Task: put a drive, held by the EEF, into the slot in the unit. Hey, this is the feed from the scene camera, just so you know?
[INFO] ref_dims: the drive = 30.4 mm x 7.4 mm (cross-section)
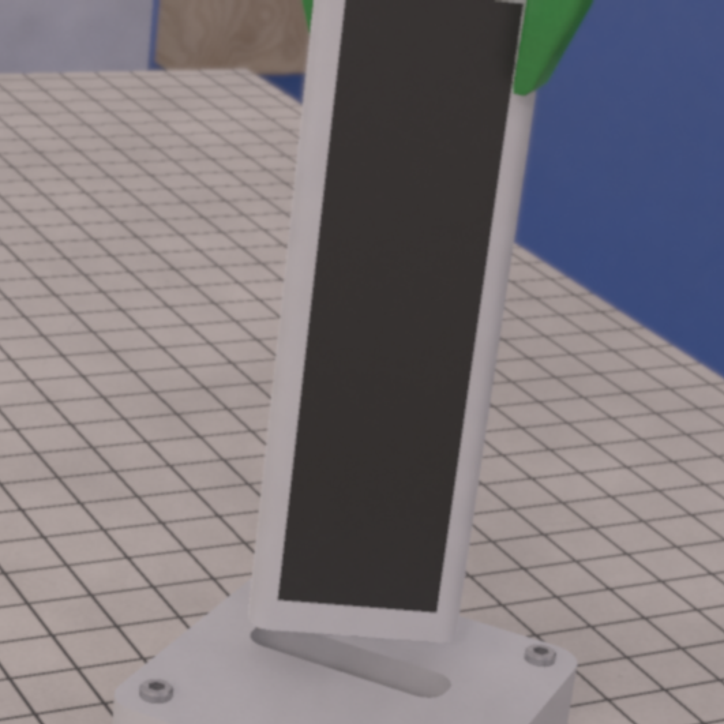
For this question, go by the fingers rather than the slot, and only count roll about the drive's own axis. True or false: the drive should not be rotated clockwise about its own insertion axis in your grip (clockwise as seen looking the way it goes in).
False
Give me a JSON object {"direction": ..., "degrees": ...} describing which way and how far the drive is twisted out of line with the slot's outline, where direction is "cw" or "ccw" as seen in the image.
{"direction": "ccw", "degrees": 27}
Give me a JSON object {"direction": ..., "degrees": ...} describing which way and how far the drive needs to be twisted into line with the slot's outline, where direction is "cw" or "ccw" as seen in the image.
{"direction": "cw", "degrees": 27}
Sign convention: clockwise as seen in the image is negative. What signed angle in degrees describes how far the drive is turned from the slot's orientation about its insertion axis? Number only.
27
